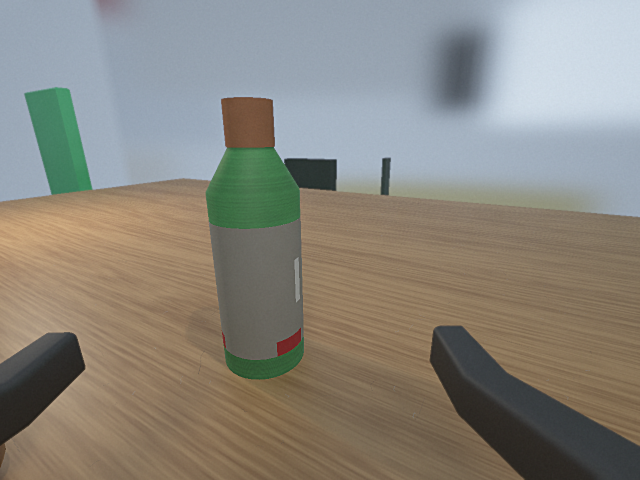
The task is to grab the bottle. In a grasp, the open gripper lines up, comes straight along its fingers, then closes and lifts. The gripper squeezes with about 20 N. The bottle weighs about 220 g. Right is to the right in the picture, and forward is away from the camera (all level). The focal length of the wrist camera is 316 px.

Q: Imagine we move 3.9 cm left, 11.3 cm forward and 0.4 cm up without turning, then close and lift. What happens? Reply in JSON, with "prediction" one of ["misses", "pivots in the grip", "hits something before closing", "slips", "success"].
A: {"prediction": "success"}

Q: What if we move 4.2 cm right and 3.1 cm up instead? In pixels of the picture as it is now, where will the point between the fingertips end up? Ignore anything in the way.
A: (417, 243)

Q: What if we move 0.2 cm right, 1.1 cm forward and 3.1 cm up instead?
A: (263, 232)

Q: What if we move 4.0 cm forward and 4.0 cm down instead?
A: (281, 367)
